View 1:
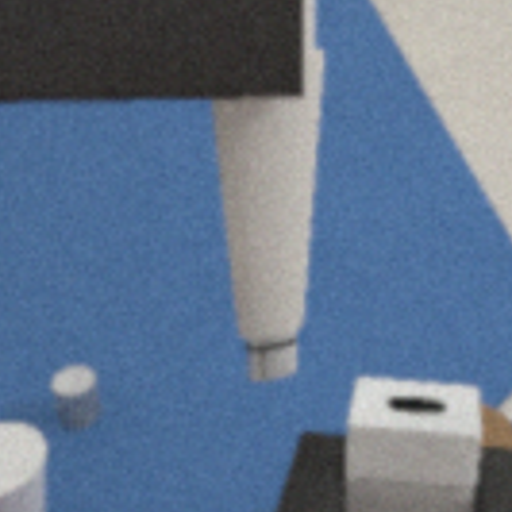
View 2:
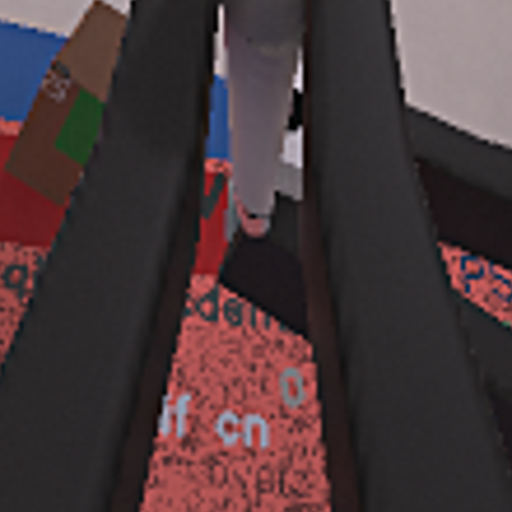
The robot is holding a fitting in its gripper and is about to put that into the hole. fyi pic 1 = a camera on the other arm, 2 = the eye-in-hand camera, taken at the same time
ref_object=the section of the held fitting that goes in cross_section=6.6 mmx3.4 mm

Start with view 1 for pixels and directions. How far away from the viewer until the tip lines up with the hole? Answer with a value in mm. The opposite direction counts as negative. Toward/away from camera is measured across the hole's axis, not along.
-1
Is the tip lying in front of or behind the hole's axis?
behind
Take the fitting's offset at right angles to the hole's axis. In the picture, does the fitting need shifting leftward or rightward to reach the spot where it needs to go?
It needs shifting rightward.
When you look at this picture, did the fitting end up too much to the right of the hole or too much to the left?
left
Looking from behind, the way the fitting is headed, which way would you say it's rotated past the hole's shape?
Counterclockwise.
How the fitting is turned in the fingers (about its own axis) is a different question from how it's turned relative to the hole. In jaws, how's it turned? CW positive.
-24°
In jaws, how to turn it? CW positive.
+24°
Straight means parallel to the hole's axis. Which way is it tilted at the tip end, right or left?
right
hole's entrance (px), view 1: [416, 405]
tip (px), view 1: [271, 373]
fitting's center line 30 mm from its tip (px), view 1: [267, 132]
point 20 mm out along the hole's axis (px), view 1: [427, 252]
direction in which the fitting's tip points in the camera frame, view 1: [-0.02, 0.96, 0.27]
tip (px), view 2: [251, 212]
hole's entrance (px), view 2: [290, 110]
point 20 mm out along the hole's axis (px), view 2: [302, 12]
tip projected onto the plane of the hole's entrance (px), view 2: [250, 225]
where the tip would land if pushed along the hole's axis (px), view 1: [271, 393]
